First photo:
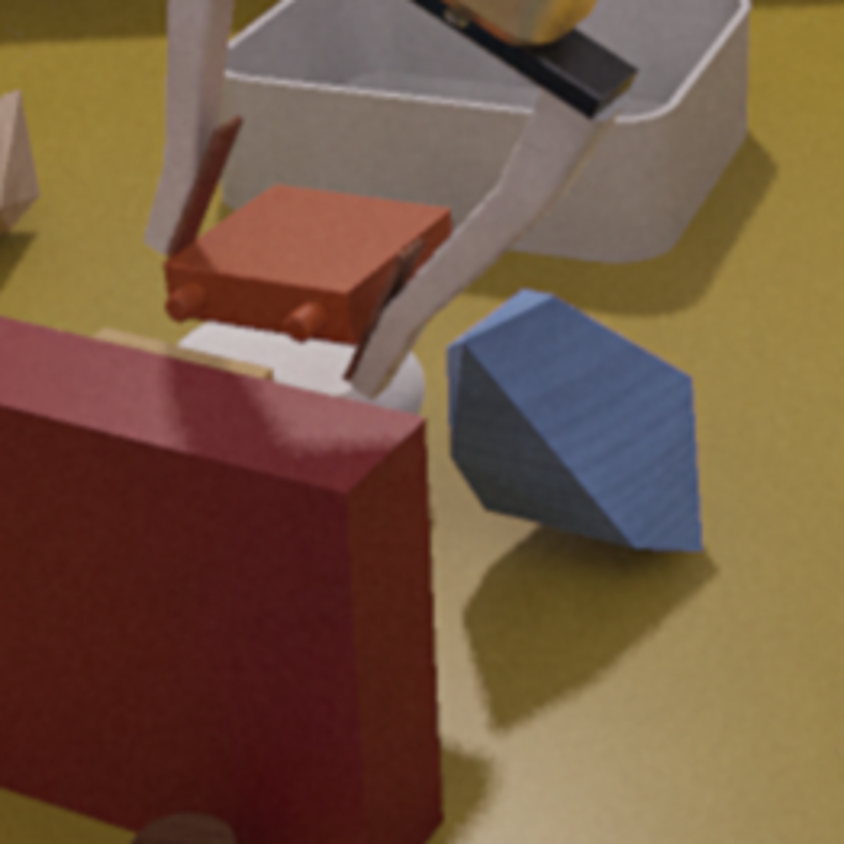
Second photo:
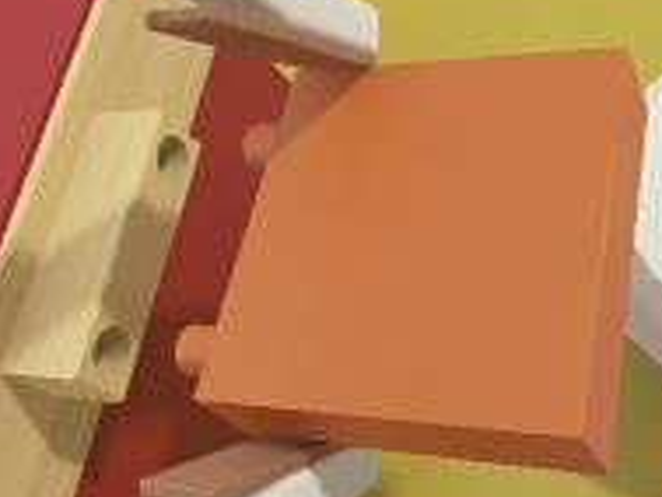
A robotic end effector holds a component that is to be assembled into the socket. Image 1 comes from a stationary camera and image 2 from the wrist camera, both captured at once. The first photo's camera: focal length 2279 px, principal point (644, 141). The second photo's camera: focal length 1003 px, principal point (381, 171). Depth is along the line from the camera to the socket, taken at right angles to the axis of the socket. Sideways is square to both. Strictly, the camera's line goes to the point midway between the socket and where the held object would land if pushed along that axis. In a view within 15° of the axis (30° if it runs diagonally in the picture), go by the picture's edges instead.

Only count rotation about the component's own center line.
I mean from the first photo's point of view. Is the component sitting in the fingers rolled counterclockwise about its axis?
Yes
